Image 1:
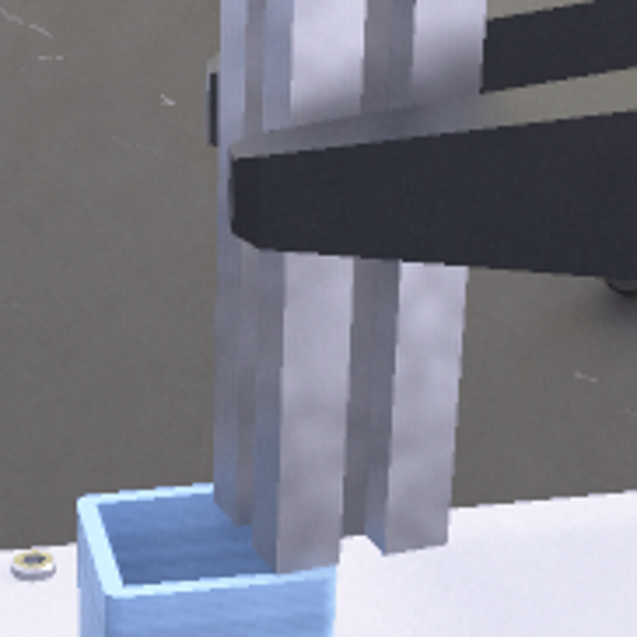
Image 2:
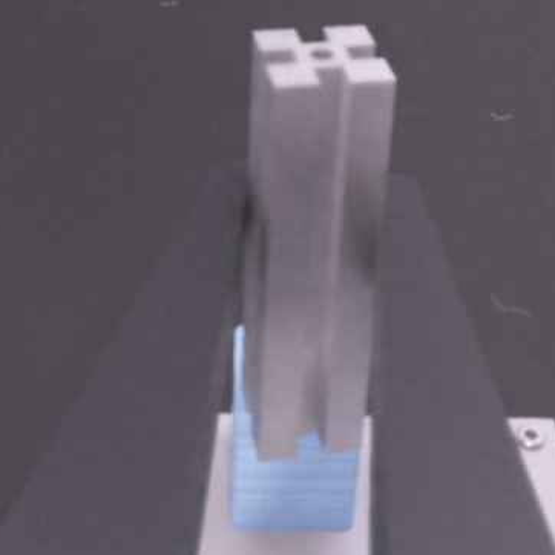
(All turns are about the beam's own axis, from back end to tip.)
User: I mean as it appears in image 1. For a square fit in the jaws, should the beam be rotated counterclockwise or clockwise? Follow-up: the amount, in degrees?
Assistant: Clockwise, 15°
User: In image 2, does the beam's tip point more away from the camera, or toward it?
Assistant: Away
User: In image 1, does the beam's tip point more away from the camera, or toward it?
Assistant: Away
